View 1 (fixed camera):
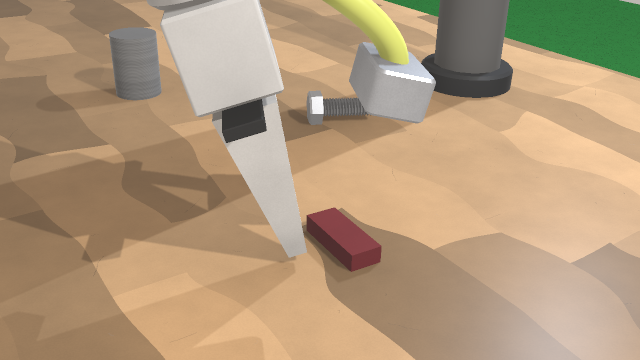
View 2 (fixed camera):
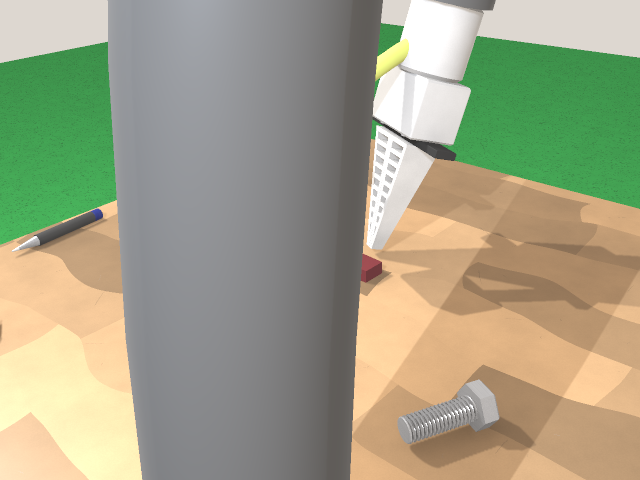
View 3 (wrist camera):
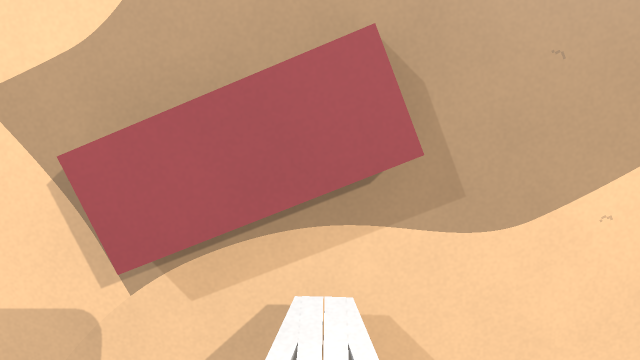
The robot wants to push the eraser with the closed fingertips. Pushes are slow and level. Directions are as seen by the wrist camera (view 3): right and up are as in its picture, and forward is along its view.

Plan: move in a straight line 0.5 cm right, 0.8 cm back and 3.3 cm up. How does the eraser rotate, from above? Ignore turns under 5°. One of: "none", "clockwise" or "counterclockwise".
counterclockwise

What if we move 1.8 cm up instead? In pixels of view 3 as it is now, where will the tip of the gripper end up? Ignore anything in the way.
(326, 213)

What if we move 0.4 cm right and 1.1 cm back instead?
(351, 340)
